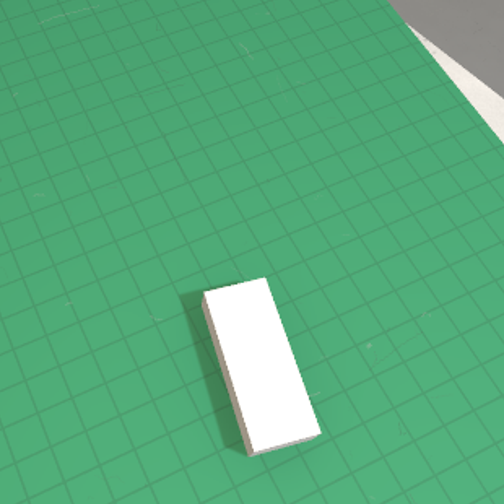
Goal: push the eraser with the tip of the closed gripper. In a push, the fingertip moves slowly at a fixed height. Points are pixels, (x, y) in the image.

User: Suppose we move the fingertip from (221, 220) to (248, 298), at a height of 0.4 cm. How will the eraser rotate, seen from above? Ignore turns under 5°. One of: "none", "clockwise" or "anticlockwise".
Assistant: none
